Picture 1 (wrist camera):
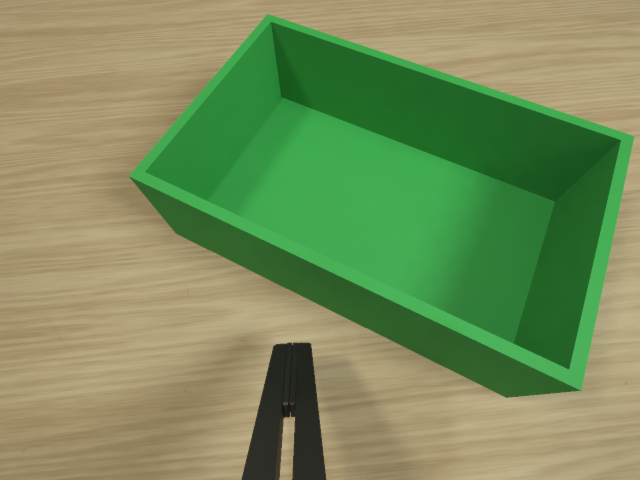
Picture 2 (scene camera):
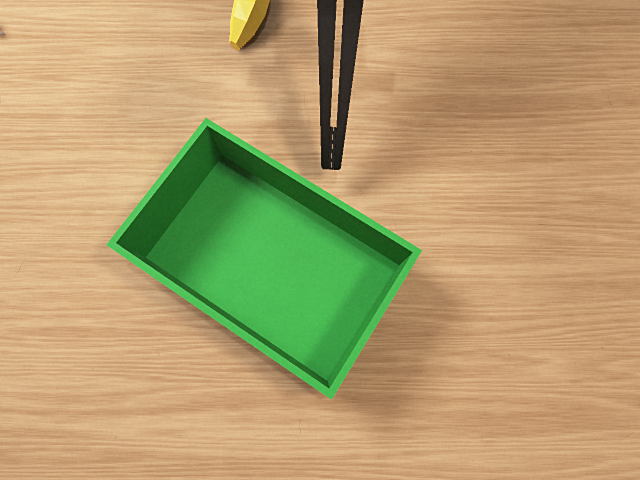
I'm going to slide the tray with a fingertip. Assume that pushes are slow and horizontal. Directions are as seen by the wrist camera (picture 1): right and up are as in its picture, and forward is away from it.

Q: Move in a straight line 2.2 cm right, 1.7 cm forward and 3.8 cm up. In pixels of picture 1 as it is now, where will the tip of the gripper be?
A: (351, 237)

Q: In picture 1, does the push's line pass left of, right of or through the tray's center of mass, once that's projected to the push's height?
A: Through it

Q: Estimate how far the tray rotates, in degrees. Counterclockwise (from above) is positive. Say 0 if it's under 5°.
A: 0
